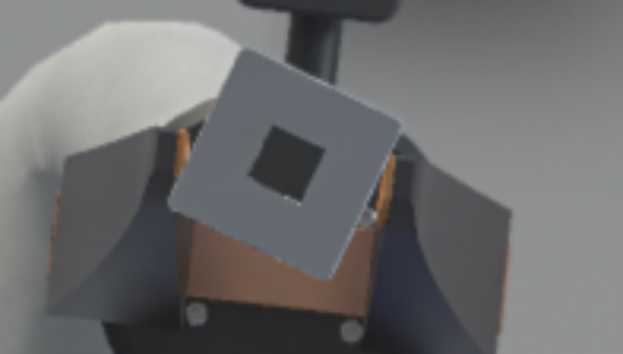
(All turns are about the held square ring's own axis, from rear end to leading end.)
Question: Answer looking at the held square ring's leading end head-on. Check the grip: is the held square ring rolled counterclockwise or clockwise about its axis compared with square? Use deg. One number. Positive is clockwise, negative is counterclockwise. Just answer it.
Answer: 19
